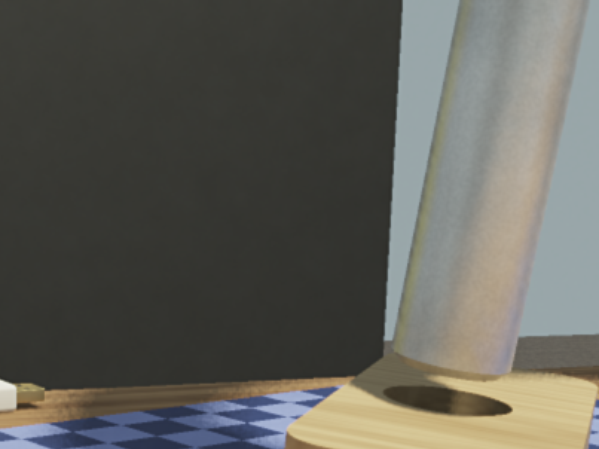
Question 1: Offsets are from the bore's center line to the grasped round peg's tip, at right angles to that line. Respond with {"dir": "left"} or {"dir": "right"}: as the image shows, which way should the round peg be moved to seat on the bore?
{"dir": "right"}
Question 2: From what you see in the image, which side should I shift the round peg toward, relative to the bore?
The right
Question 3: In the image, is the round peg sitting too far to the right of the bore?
No
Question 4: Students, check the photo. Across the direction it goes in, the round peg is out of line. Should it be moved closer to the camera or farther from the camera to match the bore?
Farther
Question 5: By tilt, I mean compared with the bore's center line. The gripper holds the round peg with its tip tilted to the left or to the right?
The tip is tilted to the left.
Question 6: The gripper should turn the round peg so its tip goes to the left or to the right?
So the tip goes to the right.
